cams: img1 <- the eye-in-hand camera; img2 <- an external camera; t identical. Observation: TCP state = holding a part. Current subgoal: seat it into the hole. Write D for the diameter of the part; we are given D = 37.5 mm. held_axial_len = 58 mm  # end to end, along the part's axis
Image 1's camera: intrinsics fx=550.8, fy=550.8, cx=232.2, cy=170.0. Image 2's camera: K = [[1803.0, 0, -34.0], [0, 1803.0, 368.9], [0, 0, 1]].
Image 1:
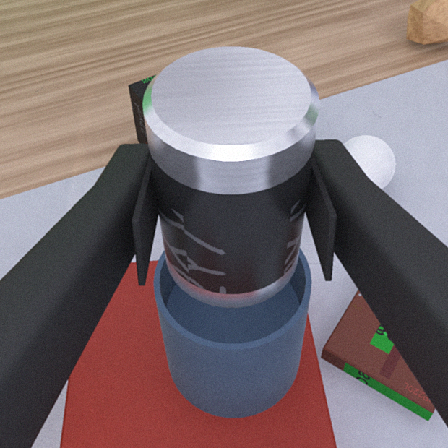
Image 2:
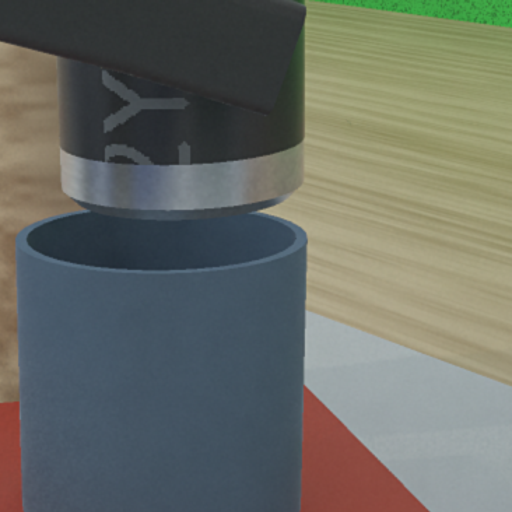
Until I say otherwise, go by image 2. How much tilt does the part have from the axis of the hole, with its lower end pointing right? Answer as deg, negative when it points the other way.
1
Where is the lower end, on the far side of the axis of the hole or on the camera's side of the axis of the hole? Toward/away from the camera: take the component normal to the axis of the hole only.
far side
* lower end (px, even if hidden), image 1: [231, 252]
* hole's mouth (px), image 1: [232, 276]
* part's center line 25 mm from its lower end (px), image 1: [231, 194]
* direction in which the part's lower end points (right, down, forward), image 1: [0.00, 0.70, 0.72]
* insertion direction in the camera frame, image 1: [0.01, 0.71, 0.70]
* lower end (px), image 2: [182, 194]
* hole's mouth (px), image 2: [160, 236]
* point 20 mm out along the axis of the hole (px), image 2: [160, 109]
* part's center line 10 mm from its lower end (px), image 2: [180, 130]
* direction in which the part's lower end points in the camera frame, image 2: [0.06, 0.95, 0.31]
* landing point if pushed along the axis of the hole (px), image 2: [181, 235]
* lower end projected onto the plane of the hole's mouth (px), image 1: [232, 266]
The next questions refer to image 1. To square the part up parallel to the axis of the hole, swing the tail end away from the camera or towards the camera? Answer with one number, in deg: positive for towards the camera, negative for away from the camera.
-1
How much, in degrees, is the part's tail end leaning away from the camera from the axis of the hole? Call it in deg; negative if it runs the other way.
-1
